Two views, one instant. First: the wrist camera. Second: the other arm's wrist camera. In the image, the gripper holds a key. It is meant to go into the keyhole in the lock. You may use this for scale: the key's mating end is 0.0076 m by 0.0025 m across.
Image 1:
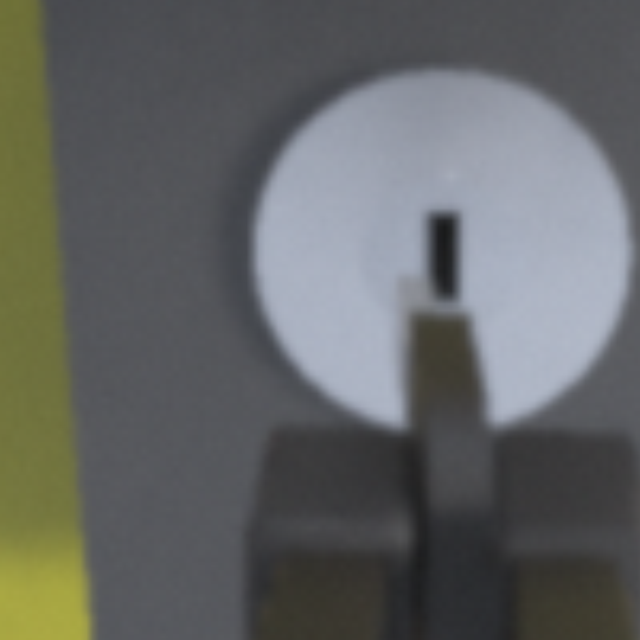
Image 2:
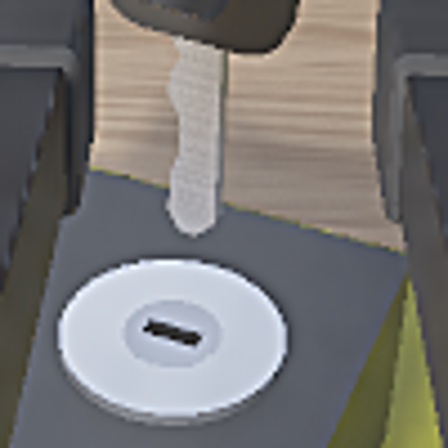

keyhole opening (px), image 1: [442, 257]
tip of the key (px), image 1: [409, 313]
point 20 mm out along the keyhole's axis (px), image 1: [440, 336]
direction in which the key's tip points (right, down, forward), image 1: [-0.08, -0.41, 0.91]
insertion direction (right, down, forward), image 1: [-0.01, -0.42, 0.91]
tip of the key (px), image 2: [190, 227]
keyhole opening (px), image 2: [172, 333]
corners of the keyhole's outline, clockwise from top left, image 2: [150, 318], [203, 334], [195, 348], [141, 331]
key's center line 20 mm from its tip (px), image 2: [194, 110]
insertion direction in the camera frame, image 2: [-0.07, 0.82, 0.56]
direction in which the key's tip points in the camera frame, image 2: [-0.05, 0.78, 0.62]
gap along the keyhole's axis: 17.3 mm
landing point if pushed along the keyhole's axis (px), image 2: [185, 324]
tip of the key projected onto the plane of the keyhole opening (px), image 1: [414, 246]
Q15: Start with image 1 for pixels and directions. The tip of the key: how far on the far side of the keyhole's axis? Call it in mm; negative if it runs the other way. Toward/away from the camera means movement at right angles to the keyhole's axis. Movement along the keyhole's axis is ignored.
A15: -0.8
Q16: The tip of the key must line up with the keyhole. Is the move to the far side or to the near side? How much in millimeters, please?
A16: 0.8 mm to the far side
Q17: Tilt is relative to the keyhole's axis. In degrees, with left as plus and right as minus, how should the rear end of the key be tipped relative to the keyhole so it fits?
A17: +4°
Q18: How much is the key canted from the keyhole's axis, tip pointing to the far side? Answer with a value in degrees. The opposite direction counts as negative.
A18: 1
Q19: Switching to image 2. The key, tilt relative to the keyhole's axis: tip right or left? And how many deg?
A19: 1° right
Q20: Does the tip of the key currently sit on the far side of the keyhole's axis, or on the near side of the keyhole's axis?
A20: far side
